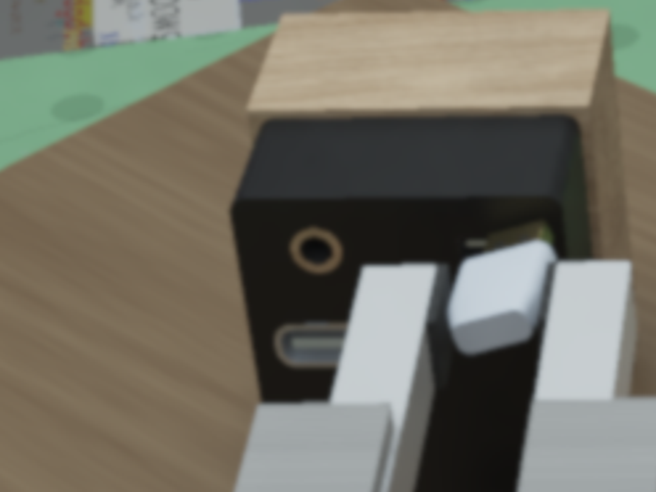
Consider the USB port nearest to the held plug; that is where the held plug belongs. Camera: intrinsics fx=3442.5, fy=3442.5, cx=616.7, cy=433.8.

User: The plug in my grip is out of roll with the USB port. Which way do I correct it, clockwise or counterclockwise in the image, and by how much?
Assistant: Clockwise, by 17°.
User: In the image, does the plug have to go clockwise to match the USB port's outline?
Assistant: Yes.
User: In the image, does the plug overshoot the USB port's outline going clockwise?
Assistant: No.
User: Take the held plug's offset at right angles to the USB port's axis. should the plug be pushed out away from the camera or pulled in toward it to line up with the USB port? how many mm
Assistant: pushed out away from the camera, 6 mm
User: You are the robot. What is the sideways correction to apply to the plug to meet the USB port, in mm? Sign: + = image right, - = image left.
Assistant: -5 mm
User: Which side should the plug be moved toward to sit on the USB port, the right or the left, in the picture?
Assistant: left
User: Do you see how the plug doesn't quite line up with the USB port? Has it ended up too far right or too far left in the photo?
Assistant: It's ended up too far right.
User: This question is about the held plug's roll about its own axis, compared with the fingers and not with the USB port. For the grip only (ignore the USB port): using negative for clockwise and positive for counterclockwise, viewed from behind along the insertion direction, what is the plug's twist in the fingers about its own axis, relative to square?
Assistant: 17°
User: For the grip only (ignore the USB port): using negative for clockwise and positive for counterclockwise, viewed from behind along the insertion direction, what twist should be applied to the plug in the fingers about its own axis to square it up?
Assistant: -17°
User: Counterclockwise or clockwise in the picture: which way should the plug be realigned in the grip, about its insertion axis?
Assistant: clockwise
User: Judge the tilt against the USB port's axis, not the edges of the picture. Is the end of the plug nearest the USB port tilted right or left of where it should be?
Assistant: right
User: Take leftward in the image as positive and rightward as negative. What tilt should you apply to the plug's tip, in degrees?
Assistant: 2°
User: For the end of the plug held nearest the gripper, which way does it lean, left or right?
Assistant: left
